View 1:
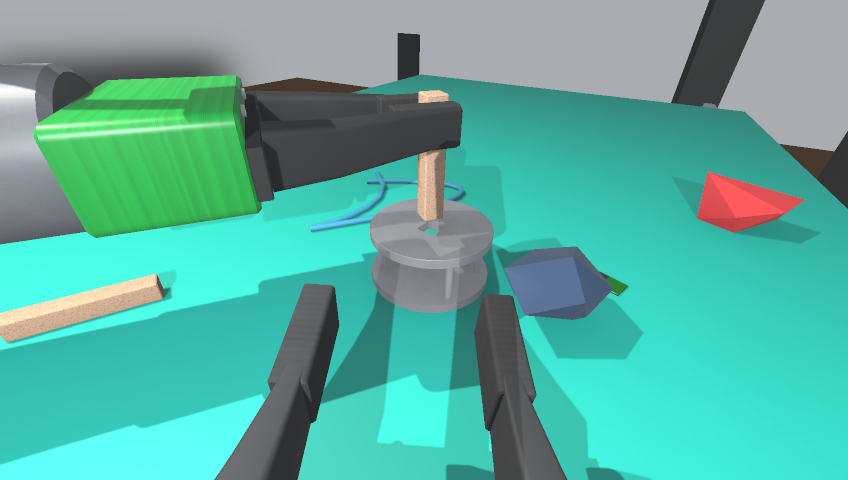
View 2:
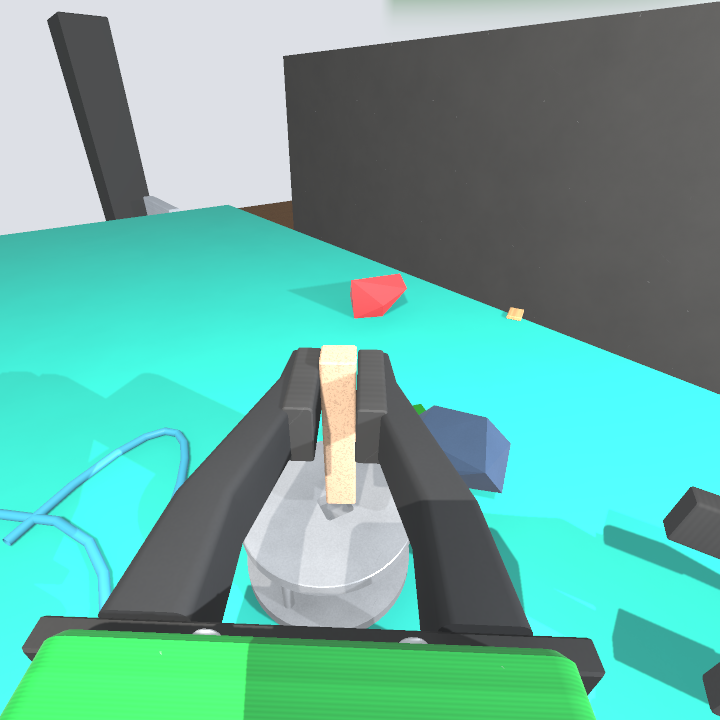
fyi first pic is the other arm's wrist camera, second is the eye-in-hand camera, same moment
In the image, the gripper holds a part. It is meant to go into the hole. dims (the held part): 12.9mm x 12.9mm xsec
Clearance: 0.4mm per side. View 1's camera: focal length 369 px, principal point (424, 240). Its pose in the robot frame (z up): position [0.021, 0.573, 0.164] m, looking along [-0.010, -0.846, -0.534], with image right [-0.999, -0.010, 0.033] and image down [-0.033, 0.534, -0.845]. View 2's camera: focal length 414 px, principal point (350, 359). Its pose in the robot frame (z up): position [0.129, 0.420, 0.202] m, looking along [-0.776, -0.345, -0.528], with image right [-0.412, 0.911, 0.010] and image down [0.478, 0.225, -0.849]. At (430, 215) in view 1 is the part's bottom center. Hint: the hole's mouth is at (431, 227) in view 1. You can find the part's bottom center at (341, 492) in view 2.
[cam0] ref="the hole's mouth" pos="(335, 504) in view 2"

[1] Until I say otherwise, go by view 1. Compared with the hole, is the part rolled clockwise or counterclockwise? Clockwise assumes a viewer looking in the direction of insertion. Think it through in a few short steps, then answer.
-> Across its bottom, its midline runs from (421, 217) to (438, 214)
Matched to the hole, that would run from (424, 219) to (435, 212)
So it's rolled about 29° clockwise
Answer: Clockwise

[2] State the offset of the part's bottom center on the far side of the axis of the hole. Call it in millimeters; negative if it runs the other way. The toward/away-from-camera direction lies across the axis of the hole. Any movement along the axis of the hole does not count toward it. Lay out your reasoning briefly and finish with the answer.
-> View 1: bottom at (430, 215), hole at (431, 227)
View 2: bottom at (341, 492), hole at (335, 504)
Let g be the gap along the axis, d the offset away from view 1's camera, and s the offset to the right in view 1
s ≈ -1.1 mm
In view 1 it looks 7.8 mm out along the axis: 0.86 g + 0.51 d = 7.8
In view 2 it looks 3.0 mm across the axis (right is positive): -0.88 d + 0.48 s = 3.0
Solving: g = 11.4 mm, d = -4.0 mm
Answer: -4.0

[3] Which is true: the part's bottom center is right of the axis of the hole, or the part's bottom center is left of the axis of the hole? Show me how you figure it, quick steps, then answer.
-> Bottom at (430, 215), hole at (431, 227)
Gap along the axis ≈ 11.4 mm
Pushed straight in, it lands at (429, 230)
Its miss has a component of 1.6 px left
Scale that way ≈ 1.52 px/mm
Offset = 1.6 / 1.52 = 1.1 mm
Answer: Left

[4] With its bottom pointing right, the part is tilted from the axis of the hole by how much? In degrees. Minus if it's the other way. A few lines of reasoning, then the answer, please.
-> Bottom at (430, 215)
50 mm back along its center line: (432, 137)
If it were straight, that would be at (433, 137)
The difference has a component of 1.5 px left
At about 1.77 px/mm, that's 1.5 / 1.77 = 0.8 mm
Its top leans asin(0.8 / 50) = 1° that way, so its bottom points right
Answer: +1

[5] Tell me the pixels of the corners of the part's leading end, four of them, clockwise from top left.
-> (418, 213), (434, 210), (442, 218), (425, 221)

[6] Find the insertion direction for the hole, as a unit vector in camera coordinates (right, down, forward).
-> [-0.03, 0.85, 0.53]

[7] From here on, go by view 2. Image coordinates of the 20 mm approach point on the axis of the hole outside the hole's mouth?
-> (334, 474)

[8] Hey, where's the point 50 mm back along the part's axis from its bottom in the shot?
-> (339, 405)

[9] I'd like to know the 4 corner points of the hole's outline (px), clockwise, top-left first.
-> (315, 499), (341, 488), (355, 509), (328, 521)

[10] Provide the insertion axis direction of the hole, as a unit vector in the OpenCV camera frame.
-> [-0.01, 0.85, 0.53]

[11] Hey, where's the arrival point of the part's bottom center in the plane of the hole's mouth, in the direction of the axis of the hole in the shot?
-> (341, 509)
